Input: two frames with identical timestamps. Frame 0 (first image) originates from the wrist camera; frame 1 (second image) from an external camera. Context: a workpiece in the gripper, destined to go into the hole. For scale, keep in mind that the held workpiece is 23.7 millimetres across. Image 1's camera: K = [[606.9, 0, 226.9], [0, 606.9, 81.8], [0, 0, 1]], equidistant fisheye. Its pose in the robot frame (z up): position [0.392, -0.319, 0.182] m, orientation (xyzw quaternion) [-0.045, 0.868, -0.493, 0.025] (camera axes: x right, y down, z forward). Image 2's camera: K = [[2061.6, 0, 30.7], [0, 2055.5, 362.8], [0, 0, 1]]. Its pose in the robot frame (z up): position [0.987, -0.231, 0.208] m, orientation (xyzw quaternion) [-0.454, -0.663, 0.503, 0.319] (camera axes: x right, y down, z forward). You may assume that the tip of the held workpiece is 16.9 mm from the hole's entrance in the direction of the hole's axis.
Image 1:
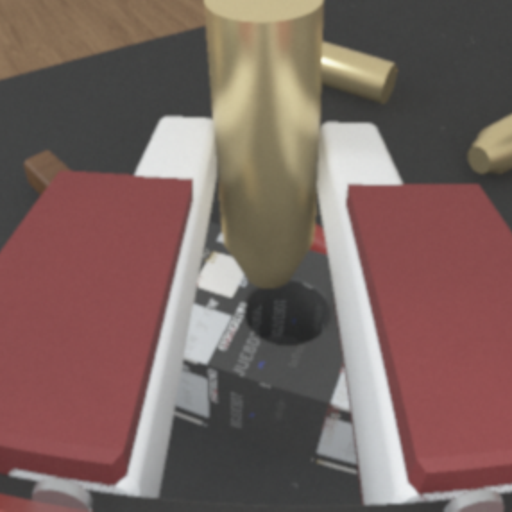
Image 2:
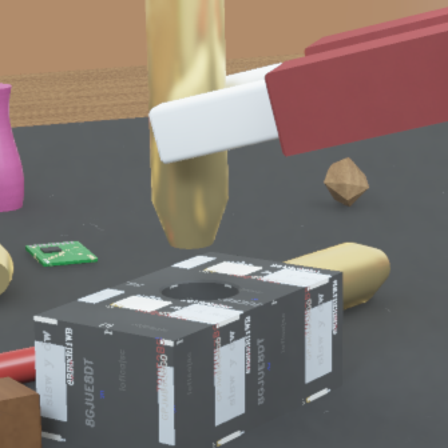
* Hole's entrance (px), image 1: [287, 310]
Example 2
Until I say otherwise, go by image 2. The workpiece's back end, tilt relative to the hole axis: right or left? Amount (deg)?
Left, 1°
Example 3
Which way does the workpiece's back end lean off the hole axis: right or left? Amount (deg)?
Left, 1°
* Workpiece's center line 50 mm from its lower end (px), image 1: [266, 118]
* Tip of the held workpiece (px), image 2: [191, 242]
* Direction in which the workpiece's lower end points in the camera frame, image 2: [0.05, 0.94, 0.34]
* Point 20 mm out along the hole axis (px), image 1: [292, 265]
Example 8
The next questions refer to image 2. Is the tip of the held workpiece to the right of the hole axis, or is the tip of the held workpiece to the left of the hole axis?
Left
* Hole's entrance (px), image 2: [200, 290]
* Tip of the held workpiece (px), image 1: [268, 269]
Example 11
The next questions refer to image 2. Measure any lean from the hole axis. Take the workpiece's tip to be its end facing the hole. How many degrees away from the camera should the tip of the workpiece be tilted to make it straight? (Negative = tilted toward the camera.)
-3°
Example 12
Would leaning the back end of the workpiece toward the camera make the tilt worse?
Yes
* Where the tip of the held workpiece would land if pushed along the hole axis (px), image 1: [266, 307]
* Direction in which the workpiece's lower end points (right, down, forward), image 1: [0.05, 0.86, 0.51]
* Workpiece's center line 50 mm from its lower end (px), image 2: [186, 85]
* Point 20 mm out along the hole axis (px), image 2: [199, 228]
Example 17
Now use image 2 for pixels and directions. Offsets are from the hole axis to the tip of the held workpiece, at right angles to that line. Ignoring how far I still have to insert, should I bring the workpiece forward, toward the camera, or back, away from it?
I should bring it back.
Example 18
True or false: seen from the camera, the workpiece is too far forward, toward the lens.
True
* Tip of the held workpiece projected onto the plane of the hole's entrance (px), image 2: [191, 294]
